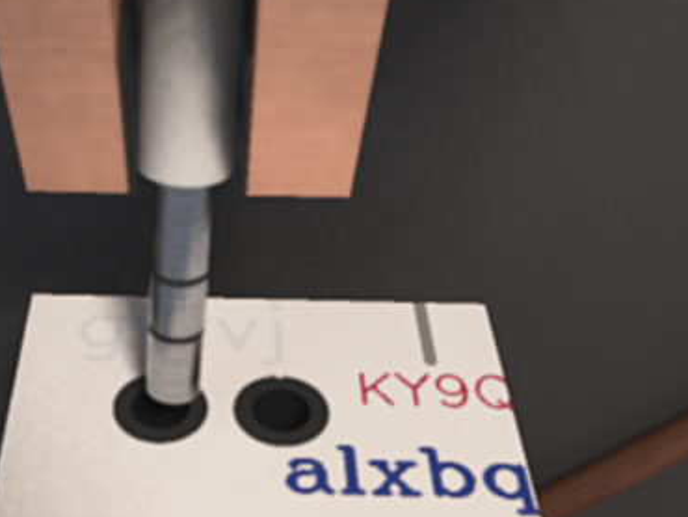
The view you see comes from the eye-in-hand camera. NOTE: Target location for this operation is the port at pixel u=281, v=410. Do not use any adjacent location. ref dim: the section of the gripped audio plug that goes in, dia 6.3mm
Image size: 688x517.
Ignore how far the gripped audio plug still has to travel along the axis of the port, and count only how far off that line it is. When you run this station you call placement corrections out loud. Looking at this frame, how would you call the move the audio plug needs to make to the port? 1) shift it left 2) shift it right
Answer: 2
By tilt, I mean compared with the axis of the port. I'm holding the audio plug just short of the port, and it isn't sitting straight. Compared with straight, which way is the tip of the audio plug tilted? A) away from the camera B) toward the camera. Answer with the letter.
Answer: B
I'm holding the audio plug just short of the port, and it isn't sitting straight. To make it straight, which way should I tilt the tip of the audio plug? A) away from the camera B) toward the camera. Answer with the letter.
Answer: A
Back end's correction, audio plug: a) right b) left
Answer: b
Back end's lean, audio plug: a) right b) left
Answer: a
